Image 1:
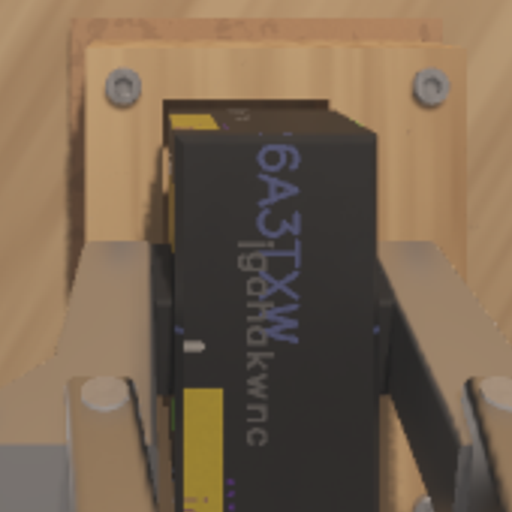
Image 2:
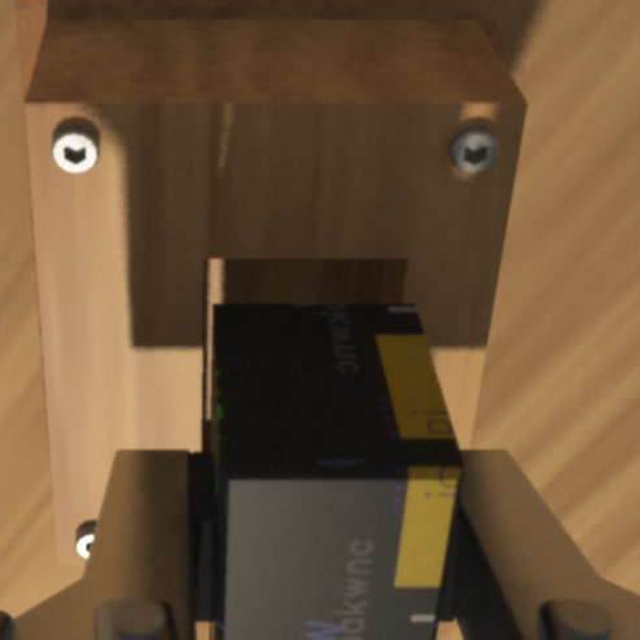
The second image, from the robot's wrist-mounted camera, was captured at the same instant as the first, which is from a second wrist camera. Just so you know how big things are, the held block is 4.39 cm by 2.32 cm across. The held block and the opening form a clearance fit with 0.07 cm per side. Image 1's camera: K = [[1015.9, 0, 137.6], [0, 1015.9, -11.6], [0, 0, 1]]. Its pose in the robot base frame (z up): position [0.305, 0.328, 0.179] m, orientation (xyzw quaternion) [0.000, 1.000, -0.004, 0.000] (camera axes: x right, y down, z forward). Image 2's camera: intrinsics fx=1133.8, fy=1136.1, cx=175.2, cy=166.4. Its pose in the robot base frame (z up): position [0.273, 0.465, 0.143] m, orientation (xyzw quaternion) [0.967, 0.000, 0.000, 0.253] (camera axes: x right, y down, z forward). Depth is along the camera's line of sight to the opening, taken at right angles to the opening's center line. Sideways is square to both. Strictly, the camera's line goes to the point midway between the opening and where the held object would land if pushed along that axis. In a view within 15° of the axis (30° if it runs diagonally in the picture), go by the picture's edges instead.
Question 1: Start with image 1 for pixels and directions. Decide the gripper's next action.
It's lined up and straight, so slide it straight in.
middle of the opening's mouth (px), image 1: [246, 252]
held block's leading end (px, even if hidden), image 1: [250, 265]
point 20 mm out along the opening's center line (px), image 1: [263, 292]
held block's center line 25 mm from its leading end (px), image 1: [274, 322]
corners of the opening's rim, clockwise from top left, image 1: [163, 99], [329, 99], [329, 406], [163, 406]
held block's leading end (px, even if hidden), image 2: [302, 442]
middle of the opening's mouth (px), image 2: [296, 403]
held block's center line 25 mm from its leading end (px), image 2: [325, 609]
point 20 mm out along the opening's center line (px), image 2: [312, 520]
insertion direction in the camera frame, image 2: [0.00, -0.49, 0.87]
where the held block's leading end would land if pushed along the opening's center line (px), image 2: [297, 404]
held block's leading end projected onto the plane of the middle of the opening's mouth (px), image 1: [245, 252]
